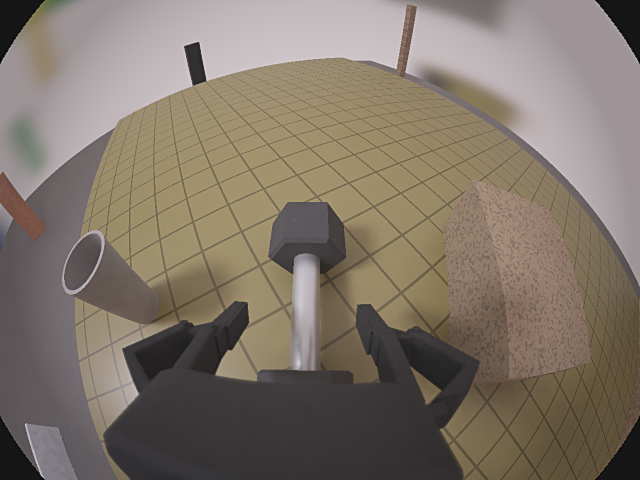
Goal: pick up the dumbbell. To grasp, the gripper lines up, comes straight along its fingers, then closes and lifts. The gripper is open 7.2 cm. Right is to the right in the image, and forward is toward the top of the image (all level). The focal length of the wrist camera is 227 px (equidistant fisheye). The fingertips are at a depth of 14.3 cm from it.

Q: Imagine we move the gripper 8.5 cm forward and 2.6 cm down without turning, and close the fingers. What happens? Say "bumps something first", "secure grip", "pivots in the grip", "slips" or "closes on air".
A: slips

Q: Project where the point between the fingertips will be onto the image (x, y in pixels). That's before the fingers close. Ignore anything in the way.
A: (306, 233)

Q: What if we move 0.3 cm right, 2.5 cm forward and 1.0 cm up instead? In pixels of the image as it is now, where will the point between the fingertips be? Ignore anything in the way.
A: (306, 274)

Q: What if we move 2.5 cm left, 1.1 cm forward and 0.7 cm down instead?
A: (267, 301)

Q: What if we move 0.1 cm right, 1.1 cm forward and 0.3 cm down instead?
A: (304, 301)

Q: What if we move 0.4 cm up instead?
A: (301, 313)
